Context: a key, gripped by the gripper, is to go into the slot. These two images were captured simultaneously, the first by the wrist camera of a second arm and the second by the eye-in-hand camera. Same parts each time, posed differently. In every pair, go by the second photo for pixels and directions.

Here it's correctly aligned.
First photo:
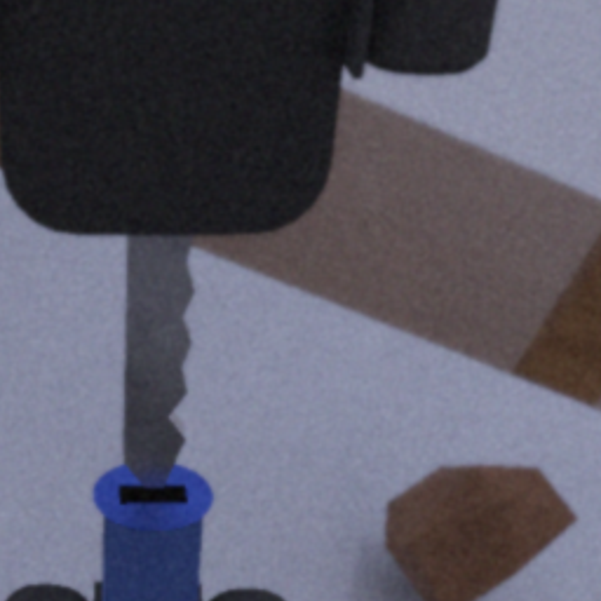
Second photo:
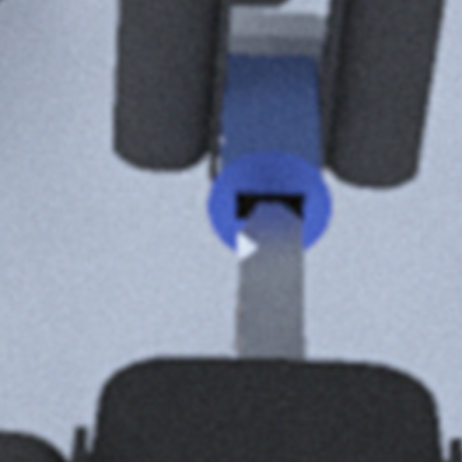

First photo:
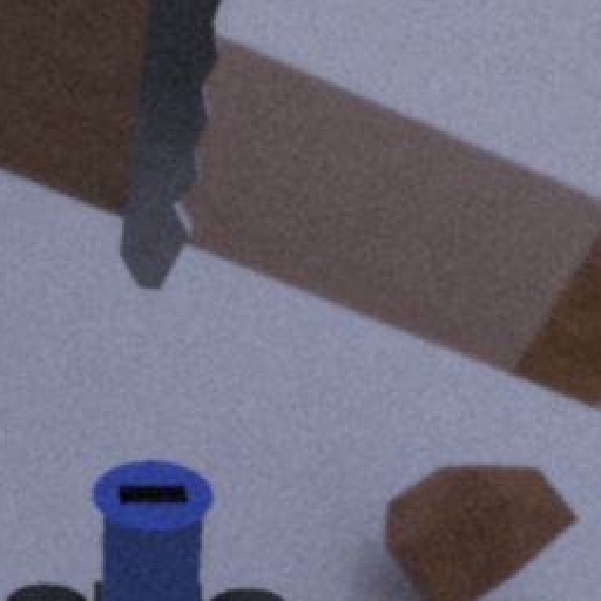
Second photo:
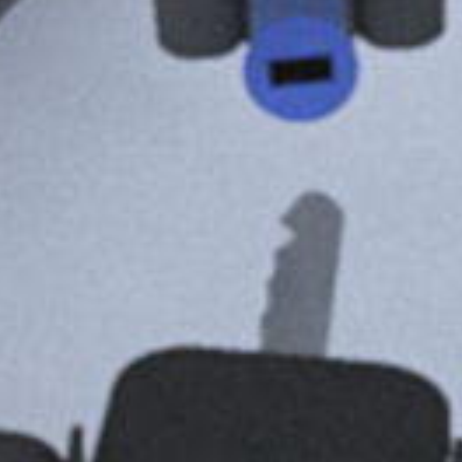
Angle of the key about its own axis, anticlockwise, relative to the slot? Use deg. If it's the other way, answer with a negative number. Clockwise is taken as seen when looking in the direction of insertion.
-8
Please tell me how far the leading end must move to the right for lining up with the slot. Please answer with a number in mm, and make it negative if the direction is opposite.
-0.9
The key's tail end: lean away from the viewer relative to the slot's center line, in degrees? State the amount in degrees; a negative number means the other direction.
1
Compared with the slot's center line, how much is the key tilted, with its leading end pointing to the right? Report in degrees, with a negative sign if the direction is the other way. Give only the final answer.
6

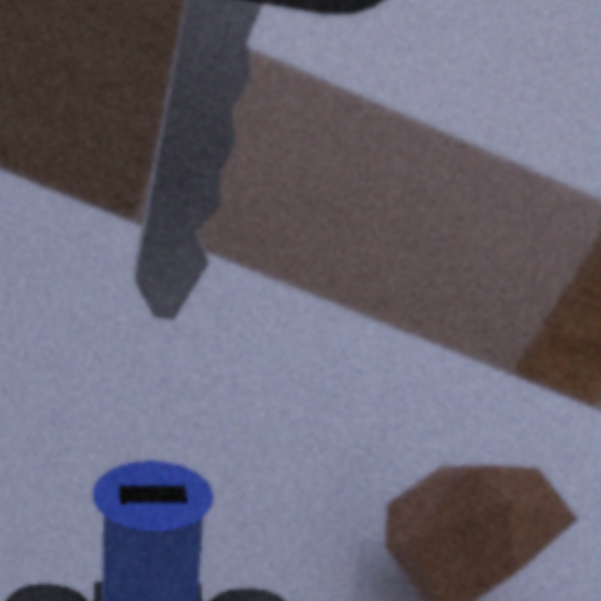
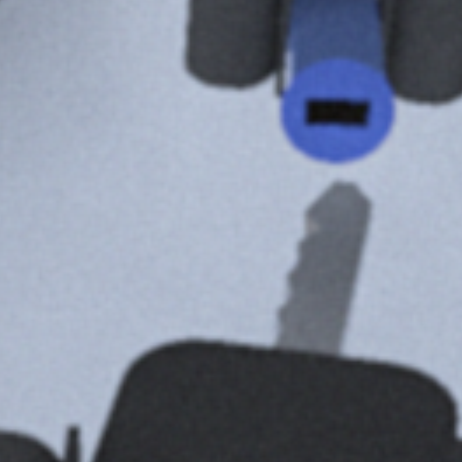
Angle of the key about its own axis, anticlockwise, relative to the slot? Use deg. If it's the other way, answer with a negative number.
0
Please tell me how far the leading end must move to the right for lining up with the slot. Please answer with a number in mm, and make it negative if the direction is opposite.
-0.2
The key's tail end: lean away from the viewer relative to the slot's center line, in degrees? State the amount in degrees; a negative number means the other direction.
3
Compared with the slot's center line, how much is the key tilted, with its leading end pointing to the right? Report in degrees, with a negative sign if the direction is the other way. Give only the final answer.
10

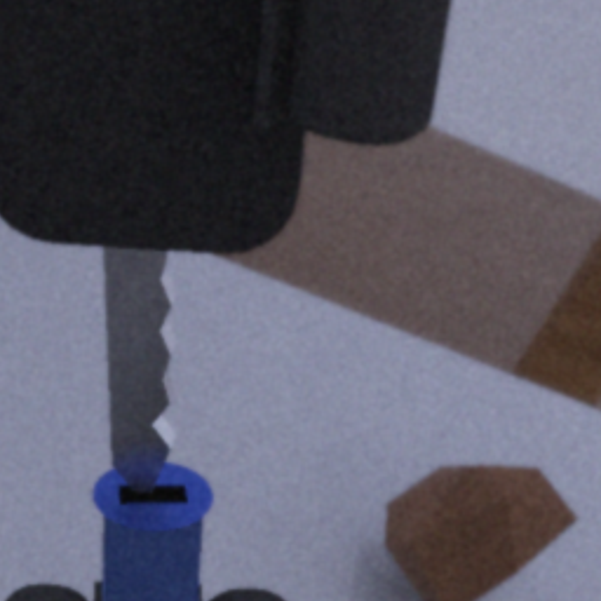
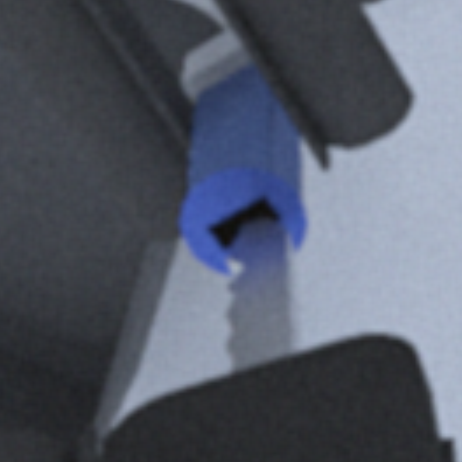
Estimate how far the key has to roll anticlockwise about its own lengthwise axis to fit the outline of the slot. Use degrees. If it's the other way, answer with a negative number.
13
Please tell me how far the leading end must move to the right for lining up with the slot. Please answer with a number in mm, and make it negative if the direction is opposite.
-1.5
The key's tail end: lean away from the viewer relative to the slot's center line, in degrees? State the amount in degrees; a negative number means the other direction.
-3
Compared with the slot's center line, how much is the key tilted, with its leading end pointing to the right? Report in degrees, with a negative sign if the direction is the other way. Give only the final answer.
-1

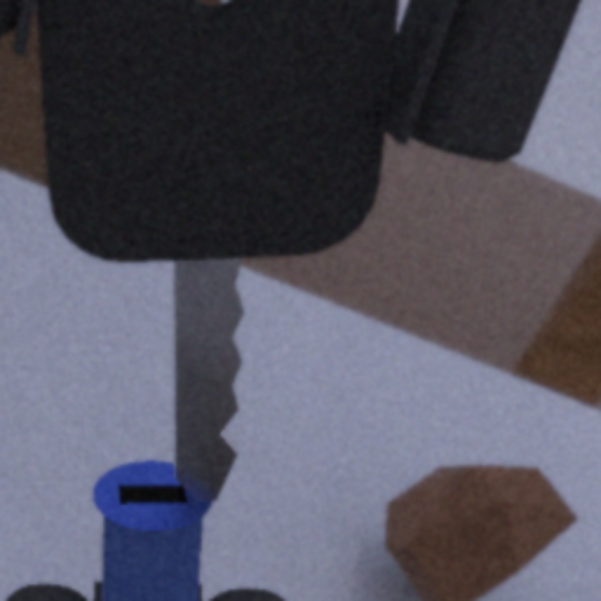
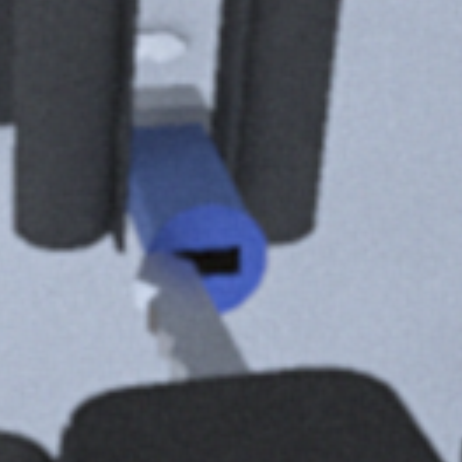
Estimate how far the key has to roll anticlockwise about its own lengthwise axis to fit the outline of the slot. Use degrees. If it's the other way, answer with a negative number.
0
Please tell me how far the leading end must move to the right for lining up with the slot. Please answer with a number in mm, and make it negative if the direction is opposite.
5.0
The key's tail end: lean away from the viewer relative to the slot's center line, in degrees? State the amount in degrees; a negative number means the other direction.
-1
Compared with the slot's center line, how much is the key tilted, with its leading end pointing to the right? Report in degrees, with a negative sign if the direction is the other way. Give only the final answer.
-3
